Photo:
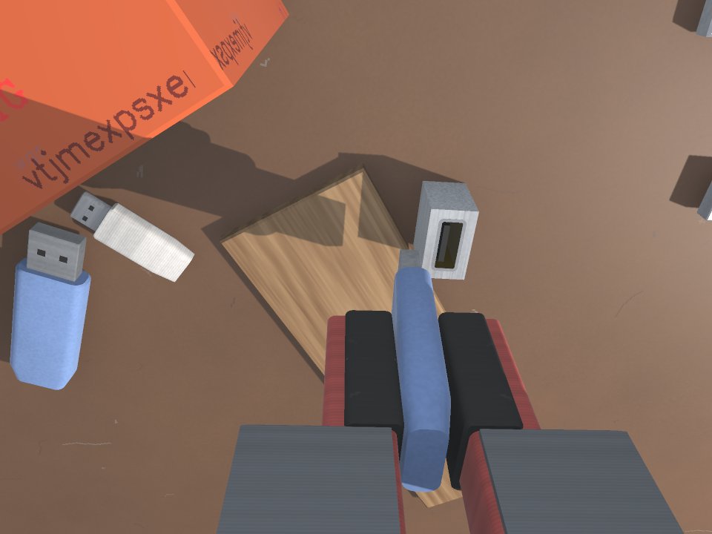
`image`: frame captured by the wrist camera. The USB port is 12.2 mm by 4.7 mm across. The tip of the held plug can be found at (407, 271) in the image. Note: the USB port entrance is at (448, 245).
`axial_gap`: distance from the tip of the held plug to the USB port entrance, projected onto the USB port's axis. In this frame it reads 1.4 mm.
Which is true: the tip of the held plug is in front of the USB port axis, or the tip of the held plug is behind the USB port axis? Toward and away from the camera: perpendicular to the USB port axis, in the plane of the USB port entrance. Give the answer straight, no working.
Behind
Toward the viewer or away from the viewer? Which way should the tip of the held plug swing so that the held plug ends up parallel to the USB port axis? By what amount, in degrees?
Toward, 3 degrees
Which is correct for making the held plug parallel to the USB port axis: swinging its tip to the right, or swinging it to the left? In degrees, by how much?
Left, 2 degrees
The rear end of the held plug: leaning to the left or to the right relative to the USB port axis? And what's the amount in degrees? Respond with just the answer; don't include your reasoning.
Left, 2 degrees
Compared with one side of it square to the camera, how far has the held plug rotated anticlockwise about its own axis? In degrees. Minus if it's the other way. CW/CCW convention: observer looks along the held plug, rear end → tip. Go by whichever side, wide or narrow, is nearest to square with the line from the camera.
-9
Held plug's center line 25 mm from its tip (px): (413, 338)
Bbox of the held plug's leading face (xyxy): [395, 248, 419, 293]
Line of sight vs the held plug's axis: 31 degrees
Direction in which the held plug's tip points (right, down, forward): [0.04, -0.51, 0.86]
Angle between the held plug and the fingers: 4 degrees
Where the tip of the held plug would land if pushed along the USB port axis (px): (406, 268)
